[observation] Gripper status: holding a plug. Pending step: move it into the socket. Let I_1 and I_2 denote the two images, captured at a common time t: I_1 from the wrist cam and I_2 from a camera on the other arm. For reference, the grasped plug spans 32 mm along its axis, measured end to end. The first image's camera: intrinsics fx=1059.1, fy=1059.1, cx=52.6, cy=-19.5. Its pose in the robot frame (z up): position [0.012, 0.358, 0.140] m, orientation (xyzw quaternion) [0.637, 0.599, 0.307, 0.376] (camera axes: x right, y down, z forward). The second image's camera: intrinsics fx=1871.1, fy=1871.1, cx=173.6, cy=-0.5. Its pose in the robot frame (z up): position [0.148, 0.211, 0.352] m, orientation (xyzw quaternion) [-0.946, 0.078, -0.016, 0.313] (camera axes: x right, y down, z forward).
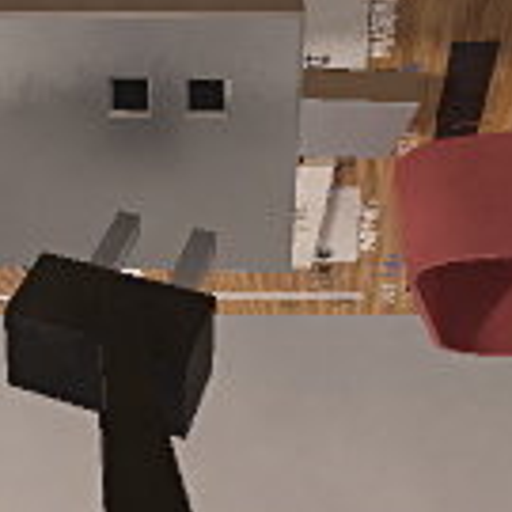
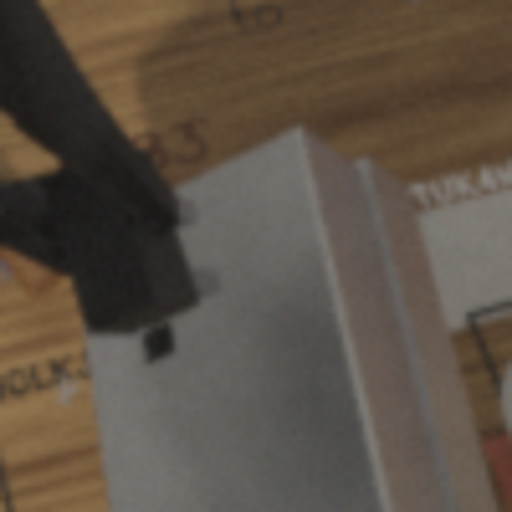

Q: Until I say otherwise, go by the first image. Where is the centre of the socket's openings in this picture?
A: (167, 98)
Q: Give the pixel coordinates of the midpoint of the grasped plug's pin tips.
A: (167, 231)
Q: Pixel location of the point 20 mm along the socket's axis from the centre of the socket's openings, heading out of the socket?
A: (167, 172)
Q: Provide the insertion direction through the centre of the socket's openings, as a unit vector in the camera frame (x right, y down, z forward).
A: [0.10, -0.41, 0.90]
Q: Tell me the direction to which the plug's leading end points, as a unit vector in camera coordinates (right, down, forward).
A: [0.39, -0.39, 0.83]
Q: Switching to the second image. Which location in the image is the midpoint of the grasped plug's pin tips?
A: (198, 248)
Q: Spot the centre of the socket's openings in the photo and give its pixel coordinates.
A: (150, 308)
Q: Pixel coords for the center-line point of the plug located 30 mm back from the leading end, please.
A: (102, 238)
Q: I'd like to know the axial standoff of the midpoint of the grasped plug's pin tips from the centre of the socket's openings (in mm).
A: 11 mm
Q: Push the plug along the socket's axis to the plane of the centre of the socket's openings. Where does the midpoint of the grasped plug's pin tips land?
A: (234, 270)
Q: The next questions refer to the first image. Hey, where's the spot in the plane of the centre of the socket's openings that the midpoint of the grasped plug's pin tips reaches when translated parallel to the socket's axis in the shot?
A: (167, 189)
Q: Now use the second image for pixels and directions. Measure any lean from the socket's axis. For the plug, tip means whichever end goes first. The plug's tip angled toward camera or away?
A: away
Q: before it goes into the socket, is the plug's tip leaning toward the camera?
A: no
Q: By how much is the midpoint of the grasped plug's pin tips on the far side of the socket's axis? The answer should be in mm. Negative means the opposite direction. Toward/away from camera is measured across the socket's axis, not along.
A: -12
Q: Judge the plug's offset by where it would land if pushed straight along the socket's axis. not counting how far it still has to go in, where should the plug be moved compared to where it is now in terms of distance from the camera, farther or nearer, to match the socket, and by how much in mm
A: farther, 12 mm
